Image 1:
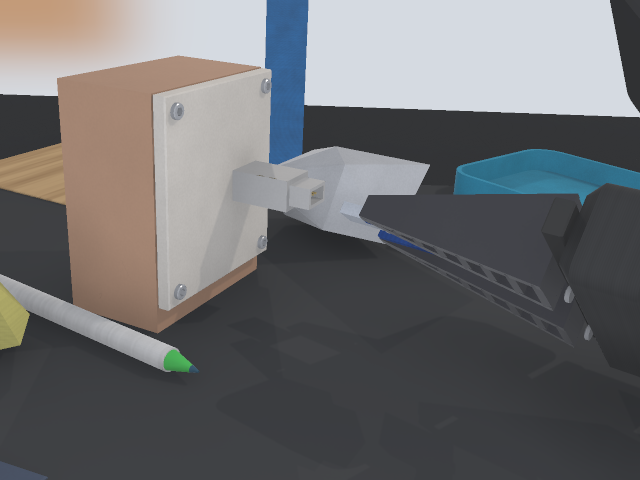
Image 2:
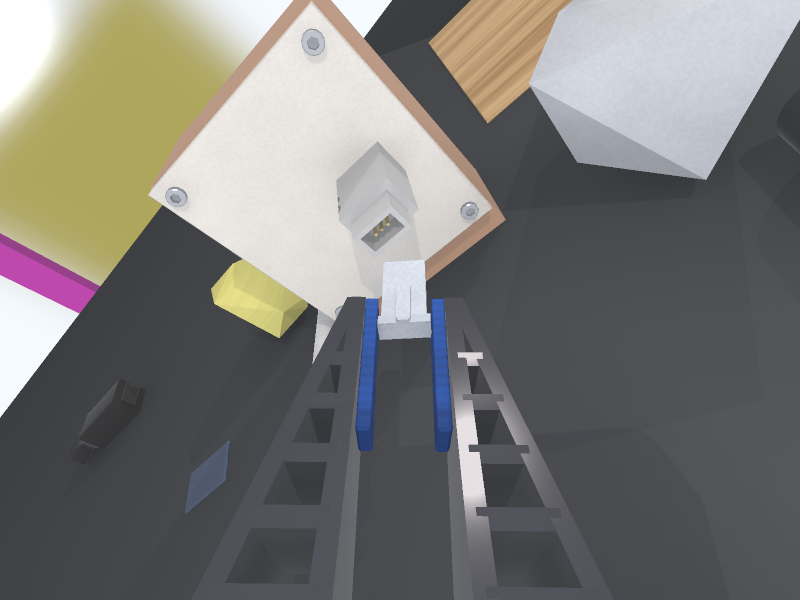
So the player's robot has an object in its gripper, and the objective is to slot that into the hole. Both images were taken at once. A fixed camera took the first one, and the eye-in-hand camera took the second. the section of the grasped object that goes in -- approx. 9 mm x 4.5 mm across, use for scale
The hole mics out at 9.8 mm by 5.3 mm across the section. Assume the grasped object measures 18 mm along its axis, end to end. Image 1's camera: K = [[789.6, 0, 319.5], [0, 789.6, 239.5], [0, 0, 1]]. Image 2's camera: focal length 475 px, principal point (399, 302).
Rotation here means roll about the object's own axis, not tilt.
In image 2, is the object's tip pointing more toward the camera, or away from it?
away
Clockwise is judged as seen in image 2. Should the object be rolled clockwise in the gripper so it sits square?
yes
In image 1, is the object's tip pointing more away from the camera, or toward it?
away
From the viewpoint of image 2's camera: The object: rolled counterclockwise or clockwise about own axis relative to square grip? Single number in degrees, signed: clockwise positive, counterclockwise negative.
-5
